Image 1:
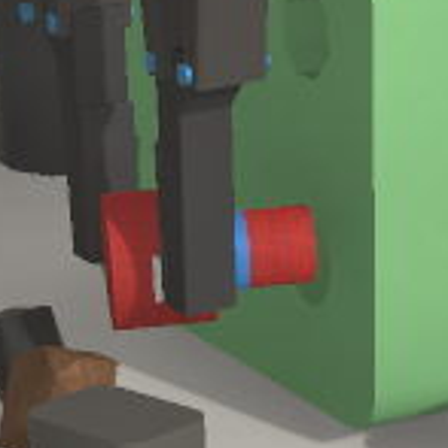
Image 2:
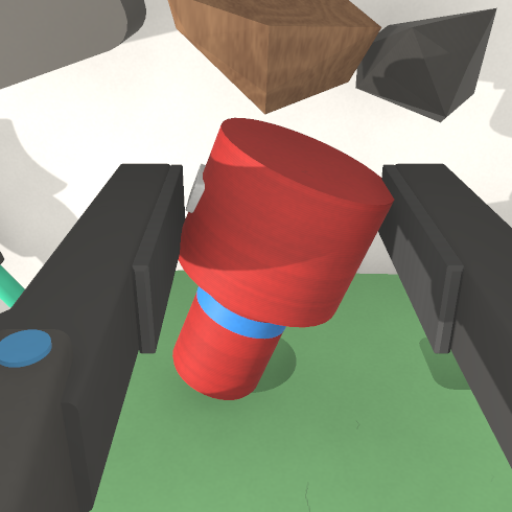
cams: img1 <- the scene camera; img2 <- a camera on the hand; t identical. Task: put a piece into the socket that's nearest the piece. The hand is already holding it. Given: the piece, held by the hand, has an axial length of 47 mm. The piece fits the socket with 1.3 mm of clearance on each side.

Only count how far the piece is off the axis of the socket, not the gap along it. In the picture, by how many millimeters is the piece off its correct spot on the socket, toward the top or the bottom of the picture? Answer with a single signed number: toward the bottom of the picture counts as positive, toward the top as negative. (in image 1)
-4.3 mm
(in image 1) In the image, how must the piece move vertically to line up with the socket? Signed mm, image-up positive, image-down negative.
-4.3 mm
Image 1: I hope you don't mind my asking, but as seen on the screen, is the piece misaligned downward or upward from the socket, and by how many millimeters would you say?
Upward, 4.3 mm
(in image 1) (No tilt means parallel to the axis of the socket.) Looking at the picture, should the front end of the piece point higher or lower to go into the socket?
higher
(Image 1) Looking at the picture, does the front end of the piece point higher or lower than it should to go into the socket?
lower
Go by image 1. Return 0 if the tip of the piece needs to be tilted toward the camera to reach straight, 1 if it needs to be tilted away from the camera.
1
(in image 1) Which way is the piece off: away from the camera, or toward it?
toward
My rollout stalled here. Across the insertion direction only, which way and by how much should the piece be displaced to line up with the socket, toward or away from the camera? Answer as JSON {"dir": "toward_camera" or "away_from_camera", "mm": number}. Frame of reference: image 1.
{"dir": "away_from_camera", "mm": 8.4}
